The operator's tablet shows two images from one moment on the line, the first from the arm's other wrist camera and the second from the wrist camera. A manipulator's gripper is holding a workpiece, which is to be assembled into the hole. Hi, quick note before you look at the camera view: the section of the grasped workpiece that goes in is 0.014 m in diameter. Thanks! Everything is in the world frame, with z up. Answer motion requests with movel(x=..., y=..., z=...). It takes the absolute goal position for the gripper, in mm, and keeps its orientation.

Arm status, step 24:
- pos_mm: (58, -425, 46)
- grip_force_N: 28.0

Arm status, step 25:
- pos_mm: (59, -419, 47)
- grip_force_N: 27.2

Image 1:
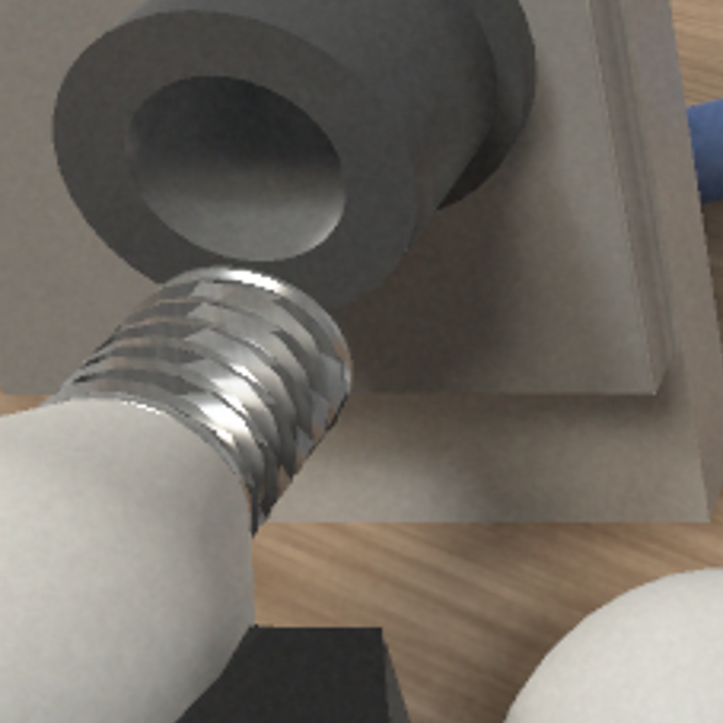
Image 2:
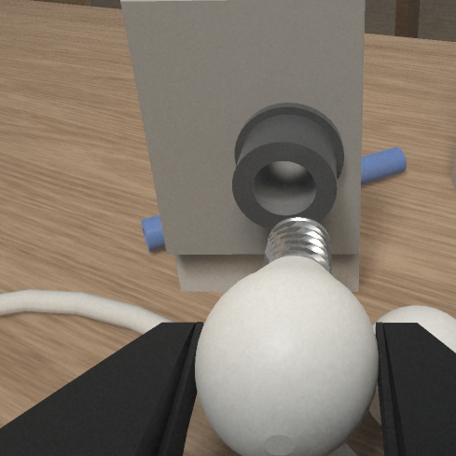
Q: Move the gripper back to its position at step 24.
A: movel(x=58, y=-425, z=46)
